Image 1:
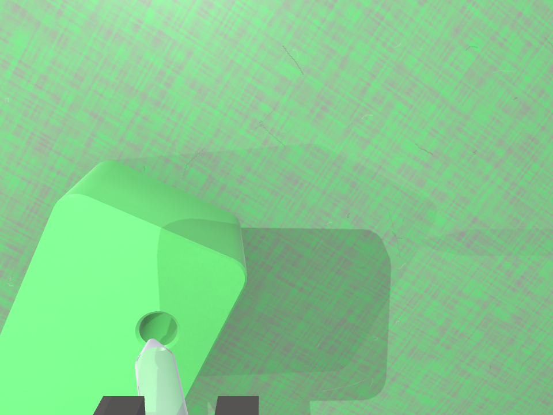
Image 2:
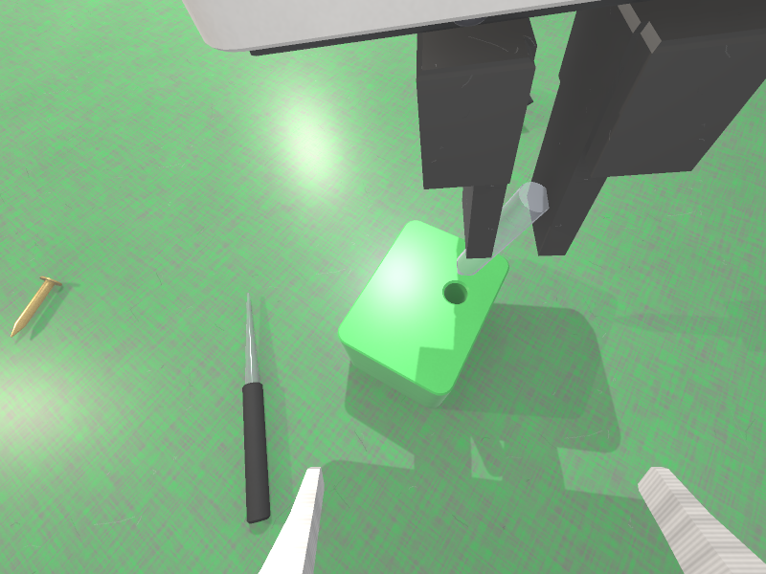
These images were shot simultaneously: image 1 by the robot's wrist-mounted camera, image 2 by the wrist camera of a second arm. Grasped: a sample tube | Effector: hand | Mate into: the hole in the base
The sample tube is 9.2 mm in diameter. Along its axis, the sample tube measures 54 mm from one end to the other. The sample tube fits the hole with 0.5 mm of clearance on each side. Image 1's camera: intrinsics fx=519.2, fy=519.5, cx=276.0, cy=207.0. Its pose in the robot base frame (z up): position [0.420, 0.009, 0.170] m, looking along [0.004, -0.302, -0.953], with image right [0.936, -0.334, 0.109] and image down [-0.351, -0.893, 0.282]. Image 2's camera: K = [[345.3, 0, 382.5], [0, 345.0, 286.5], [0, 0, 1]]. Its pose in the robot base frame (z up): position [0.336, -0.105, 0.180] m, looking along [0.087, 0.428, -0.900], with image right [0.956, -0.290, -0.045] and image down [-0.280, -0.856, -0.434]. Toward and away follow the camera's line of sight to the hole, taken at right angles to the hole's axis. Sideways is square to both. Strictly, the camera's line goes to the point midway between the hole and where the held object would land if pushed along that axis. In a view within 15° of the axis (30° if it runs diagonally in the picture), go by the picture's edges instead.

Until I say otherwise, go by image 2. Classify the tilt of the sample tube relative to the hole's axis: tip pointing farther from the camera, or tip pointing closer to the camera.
farther
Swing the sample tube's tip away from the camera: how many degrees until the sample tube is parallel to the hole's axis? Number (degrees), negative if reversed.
-2
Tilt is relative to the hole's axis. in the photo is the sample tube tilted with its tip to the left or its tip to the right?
left
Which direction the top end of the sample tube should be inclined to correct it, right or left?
It should be inclined to the left.
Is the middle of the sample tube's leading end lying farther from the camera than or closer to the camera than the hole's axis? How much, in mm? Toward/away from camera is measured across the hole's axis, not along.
farther, 3.5 mm
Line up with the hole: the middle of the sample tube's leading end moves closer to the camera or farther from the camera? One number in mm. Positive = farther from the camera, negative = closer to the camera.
-3.5
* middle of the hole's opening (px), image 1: (158, 331)
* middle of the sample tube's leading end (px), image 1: (151, 342)
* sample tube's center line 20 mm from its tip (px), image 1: (161, 398)
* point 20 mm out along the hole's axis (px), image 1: (148, 375)
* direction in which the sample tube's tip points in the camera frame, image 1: [-0.31, -0.37, 0.88]
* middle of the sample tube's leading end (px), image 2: (460, 272)
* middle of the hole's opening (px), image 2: (456, 292)
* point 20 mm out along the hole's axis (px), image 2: (463, 270)
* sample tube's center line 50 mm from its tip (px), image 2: (527, 204)
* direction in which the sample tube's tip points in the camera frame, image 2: [-0.16, 0.33, 0.93]
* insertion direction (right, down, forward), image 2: [0.05, 0.43, 0.90]
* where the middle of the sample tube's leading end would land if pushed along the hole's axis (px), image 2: (455, 284)
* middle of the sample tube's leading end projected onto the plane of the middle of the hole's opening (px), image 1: (157, 319)
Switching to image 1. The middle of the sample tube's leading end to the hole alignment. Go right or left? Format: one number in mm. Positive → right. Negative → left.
0.9
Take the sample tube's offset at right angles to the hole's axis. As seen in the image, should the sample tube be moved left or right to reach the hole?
Right
